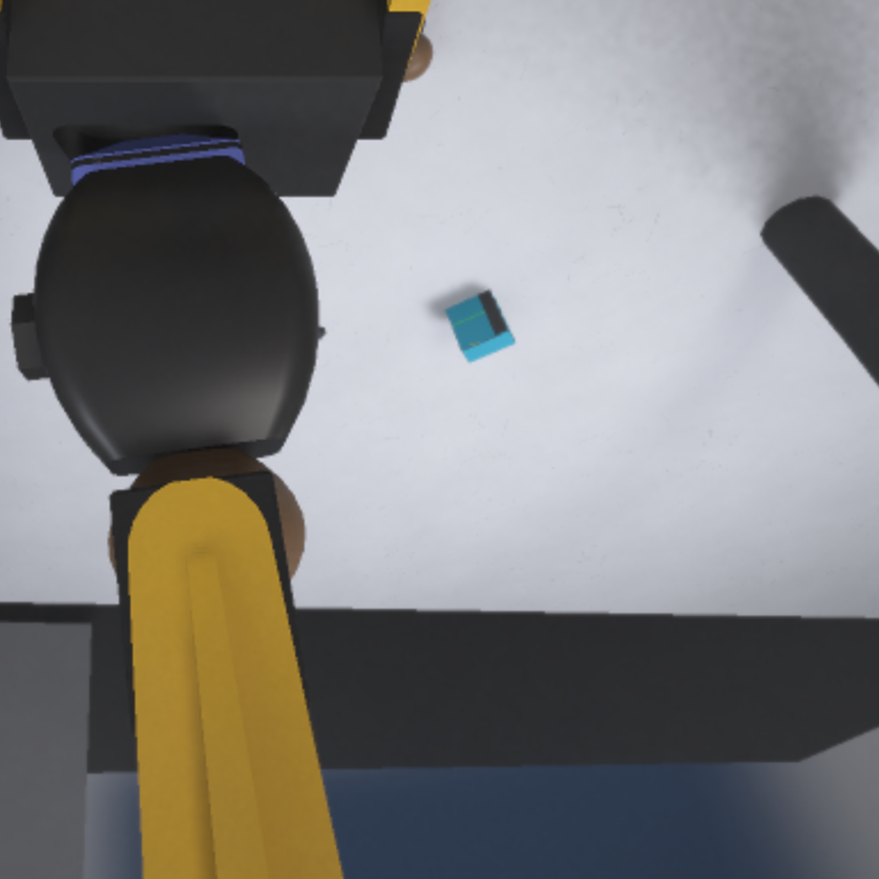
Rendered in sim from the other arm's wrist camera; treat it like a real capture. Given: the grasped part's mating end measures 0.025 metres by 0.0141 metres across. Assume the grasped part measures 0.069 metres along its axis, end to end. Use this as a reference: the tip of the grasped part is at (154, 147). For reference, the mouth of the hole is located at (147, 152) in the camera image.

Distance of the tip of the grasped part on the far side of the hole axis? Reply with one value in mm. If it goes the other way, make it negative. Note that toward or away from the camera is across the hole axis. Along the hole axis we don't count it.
-3.5

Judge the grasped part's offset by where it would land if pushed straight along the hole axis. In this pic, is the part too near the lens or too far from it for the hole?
Too near

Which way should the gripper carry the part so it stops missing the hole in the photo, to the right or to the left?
It should carry it to the left.

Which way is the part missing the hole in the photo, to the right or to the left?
It's missing it to the right.

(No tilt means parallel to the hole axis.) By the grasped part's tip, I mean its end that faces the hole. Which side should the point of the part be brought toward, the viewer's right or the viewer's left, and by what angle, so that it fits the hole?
The viewer's right, 7°

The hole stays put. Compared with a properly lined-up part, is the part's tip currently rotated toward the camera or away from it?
The tip is rotated 4° away from the camera.

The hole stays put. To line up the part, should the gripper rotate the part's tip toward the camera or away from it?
Rotate the tip 4° toward the camera.

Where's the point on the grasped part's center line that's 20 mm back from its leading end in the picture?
(170, 266)

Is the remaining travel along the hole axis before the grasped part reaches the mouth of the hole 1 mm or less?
Yes

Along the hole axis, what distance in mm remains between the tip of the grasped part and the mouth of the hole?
0.9 mm

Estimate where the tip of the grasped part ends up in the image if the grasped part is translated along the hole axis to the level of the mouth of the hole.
(154, 141)

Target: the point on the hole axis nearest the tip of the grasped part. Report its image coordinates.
(147, 157)
